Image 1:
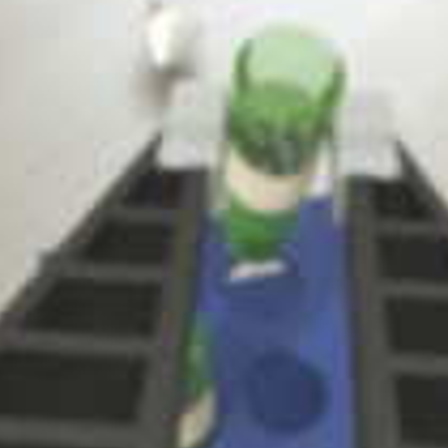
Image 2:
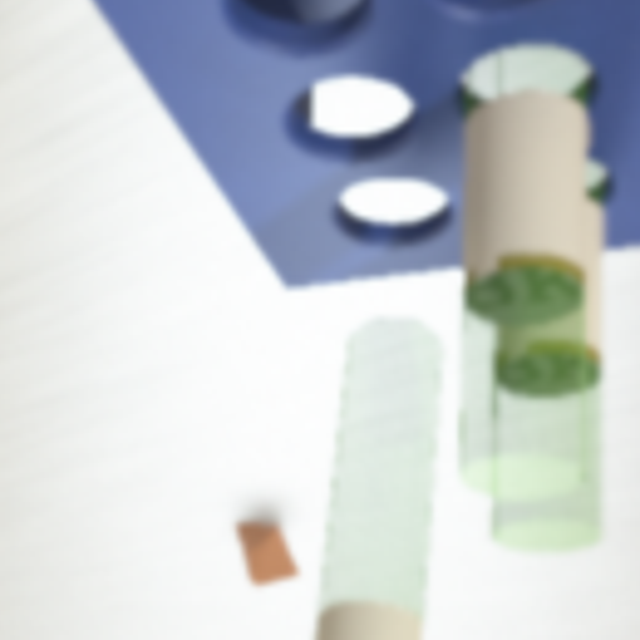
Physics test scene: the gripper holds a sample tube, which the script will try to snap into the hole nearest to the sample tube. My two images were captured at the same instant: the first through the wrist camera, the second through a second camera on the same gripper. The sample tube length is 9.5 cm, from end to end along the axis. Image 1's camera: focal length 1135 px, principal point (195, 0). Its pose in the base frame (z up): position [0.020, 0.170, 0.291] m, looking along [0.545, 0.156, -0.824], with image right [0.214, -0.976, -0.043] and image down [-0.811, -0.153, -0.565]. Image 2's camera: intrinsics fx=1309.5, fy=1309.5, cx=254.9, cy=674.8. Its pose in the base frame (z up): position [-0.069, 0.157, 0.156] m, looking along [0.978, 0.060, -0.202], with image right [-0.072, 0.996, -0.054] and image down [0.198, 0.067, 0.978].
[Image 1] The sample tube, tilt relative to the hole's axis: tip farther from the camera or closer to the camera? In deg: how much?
10° farther

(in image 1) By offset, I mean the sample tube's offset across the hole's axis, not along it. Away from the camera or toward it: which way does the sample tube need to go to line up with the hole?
toward

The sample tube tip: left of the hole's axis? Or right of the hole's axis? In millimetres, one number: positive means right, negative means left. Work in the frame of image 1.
-1
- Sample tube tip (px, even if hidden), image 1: (257, 229)
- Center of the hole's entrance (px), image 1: (261, 287)
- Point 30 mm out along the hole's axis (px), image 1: (262, 233)
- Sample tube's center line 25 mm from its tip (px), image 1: (263, 200)
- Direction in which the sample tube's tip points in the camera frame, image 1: [0.00, 0.41, 0.91]
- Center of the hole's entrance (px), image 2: (392, 215)
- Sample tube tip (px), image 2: (395, 342)
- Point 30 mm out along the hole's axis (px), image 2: (386, 401)
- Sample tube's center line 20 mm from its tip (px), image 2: (385, 455)
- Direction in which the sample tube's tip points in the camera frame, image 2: [0.12, -0.92, 0.37]
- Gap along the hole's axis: 18 mm
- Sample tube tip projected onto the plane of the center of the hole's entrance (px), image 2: (399, 237)
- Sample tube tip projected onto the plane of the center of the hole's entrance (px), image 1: (257, 260)

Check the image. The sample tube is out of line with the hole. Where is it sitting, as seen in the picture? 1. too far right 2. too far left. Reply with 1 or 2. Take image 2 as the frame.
1

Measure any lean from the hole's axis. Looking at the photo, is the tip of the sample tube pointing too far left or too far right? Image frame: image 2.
It's pointing too far right.

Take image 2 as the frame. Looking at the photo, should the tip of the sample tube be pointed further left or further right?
It should be pointed further left.

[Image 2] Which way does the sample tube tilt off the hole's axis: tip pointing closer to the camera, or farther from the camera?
Farther

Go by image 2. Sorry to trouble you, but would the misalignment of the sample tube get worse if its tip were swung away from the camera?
Yes
